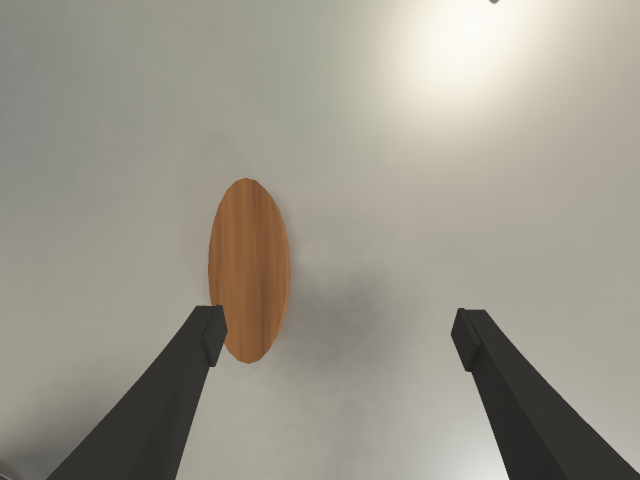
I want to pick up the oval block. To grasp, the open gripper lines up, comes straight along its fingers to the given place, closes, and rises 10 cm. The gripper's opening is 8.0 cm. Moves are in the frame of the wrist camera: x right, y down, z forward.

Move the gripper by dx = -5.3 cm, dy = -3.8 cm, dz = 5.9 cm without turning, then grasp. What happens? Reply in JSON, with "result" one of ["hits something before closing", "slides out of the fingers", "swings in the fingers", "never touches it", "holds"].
{"result": "holds"}
